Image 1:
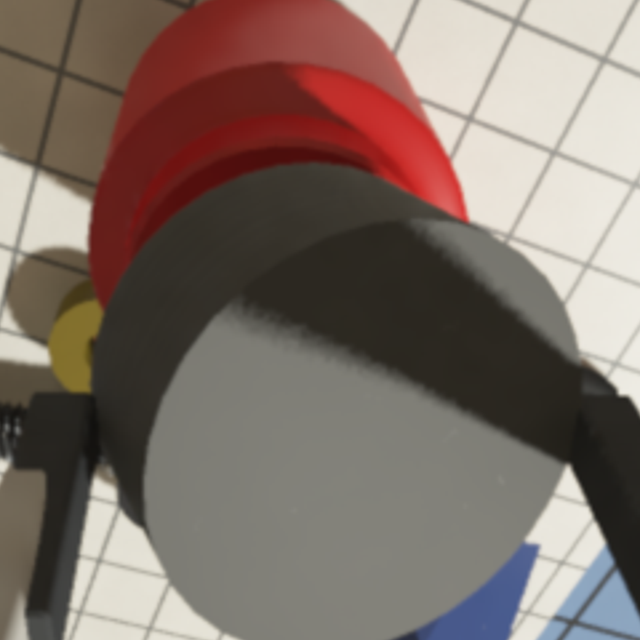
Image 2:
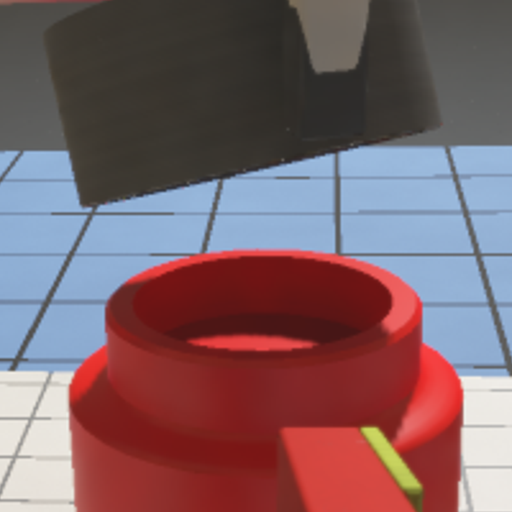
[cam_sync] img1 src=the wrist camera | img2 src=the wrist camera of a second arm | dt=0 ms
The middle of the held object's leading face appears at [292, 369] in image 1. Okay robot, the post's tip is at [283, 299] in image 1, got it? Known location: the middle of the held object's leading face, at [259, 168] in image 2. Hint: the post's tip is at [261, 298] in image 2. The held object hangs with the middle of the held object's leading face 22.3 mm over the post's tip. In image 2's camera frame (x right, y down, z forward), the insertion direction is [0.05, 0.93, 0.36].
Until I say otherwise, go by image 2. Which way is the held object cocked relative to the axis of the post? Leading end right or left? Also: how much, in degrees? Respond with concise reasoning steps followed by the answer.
Leading end at [259, 168]
20 mm back along its center line: [232, 45]
If it were straight, that would be at [257, 44]
The difference has a component of 25.5 px left
At about 6.39 px/mm, that's 25.5 / 6.39 = 4.0 mm
Its back end leans asin(4.0 / 20) = 12° that way, so its leading end points right
Final answer: 12° right
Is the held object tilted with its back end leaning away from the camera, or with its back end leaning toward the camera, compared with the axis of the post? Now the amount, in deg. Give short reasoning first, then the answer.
If it were straight, the held object would be seen about 74° from end-on
It's seen about 91° from end-on
Its back end leans 91 - 74 = 17° away from the camera, so its leading end points toward the camera
Final answer: 17° away
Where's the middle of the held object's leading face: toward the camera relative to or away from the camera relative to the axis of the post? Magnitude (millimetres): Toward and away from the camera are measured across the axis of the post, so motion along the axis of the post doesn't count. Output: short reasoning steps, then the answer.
Image 2: leading end at [259, 168], post at [261, 298]
Image 1: leading end at [292, 369], post at [283, 299]
Let g be the gap along the axis, d the offset away from image 2's camera, and s the offset to the right in image 2
s ≈ -0.1 mm
In image 2 it looks 20.9 mm out along the axis: 0.93 g + 0.36 d = 20.9
In image 1 it looks 0.3 mm across the axis (right is positive): 0.92 d - 0.4 s = 0.3
Solving: g = 22.4 mm, d = 0.3 mm
Final answer: 0.3 mm away
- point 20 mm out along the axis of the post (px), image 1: [289, 362]
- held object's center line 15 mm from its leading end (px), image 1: [335, 413]
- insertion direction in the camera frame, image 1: [-0.05, -0.58, 0.82]
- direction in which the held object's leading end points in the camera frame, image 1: [-0.38, -0.45, 0.81]
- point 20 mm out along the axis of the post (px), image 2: [260, 183]
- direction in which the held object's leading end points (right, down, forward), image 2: [0.22, 0.97, 0.06]
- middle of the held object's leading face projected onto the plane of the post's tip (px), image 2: [260, 298]
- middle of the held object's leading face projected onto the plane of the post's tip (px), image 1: [285, 299]
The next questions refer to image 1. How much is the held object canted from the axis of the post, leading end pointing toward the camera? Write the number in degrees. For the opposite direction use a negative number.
-4
